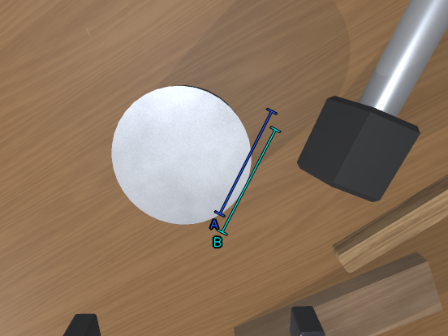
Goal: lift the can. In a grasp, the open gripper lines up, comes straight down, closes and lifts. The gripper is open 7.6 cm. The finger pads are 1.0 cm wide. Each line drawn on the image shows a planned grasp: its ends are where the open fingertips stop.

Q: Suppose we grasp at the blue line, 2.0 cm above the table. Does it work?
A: No
